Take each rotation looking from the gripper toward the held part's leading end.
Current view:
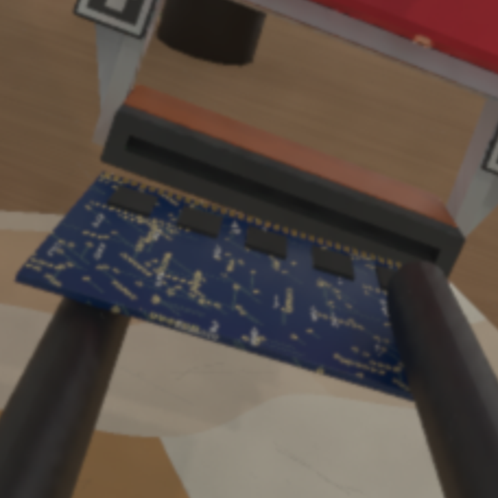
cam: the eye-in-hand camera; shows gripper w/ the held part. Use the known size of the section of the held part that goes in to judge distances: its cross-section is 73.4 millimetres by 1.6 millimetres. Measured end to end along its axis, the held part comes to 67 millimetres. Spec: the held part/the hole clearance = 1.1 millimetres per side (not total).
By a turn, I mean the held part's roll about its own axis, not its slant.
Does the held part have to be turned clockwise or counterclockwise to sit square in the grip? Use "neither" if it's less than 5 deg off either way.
counterclockwise
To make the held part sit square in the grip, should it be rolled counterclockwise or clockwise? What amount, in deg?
17.4 deg counterclockwise
